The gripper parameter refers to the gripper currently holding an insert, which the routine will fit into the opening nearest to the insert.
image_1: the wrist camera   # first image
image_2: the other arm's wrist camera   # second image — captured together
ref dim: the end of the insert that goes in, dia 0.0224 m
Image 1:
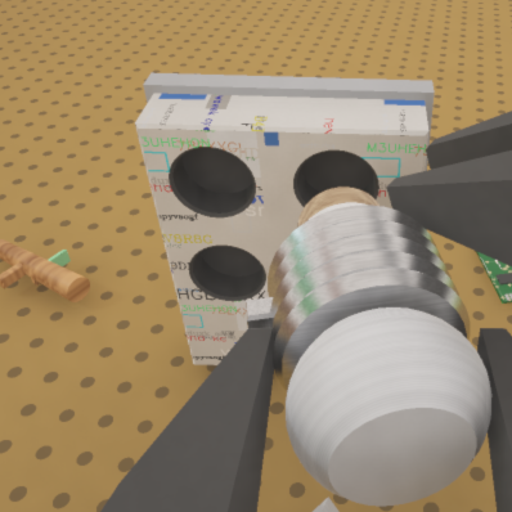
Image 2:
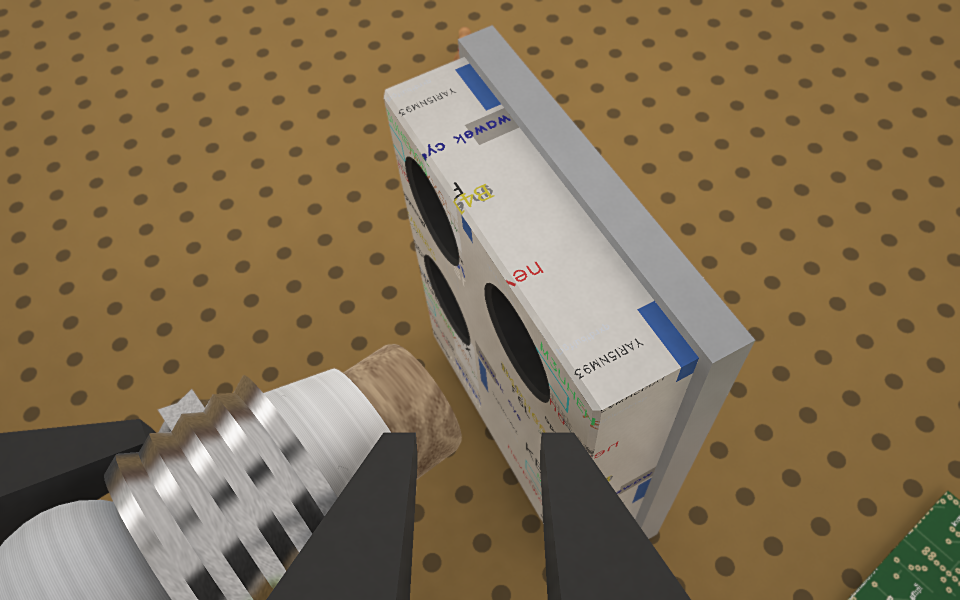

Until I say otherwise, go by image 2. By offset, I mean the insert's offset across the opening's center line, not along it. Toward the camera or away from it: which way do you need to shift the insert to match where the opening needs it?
Away
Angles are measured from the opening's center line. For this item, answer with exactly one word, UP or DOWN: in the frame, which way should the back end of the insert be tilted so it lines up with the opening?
UP
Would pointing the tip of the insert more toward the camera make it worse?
No
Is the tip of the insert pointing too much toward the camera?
No
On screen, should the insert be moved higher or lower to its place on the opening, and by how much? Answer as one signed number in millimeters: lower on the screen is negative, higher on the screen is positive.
+0.9 mm
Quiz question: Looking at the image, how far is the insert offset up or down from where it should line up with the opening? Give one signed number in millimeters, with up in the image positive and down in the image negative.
-0.9 mm
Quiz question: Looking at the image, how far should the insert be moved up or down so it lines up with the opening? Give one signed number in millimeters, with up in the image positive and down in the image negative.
+0.9 mm
